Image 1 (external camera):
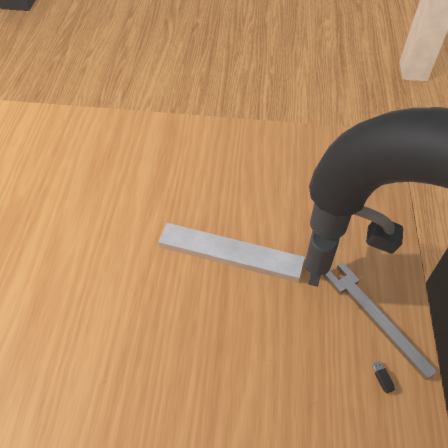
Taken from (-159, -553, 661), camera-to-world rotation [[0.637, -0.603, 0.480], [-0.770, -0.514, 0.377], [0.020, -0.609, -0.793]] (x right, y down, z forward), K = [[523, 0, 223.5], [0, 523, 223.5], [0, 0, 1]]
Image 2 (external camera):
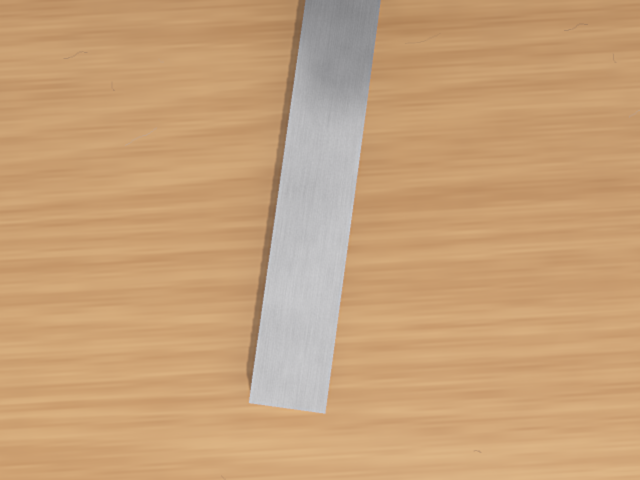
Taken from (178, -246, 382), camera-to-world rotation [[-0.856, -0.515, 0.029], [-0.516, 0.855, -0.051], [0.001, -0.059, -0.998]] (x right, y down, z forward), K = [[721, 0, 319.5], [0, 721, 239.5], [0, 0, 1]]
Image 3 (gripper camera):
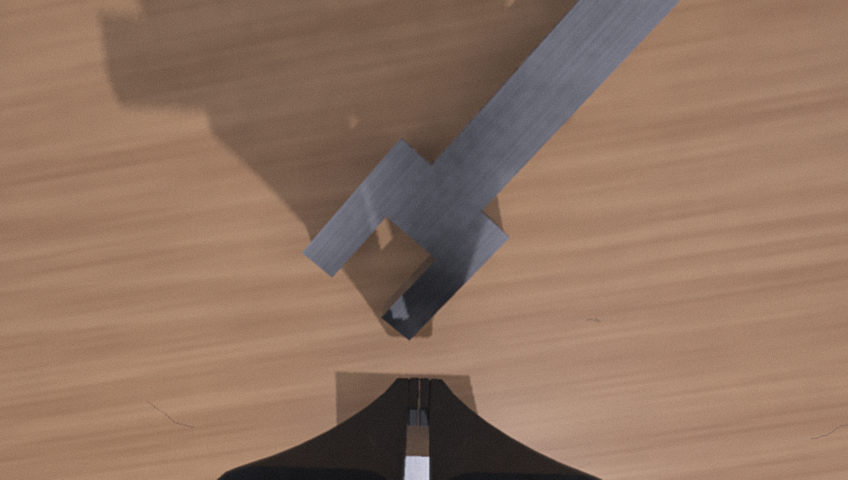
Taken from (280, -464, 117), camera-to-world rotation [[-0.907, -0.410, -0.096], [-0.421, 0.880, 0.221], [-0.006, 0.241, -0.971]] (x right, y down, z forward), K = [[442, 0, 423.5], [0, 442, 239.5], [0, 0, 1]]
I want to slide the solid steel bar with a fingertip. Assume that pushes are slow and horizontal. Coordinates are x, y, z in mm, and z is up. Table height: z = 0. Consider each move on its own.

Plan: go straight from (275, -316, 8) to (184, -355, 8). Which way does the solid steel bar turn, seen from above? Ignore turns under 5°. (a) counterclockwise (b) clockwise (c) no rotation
b

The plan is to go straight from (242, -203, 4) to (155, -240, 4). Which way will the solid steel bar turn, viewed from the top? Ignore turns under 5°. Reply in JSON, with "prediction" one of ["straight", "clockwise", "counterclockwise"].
{"prediction": "counterclockwise"}

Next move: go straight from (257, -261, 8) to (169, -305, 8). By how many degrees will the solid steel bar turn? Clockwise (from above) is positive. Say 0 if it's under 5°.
23

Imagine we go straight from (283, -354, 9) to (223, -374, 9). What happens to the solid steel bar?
It slides, and turns clockwise by about 15° (seen from above).

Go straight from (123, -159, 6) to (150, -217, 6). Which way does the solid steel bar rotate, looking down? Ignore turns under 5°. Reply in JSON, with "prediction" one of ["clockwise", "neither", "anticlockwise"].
{"prediction": "neither"}
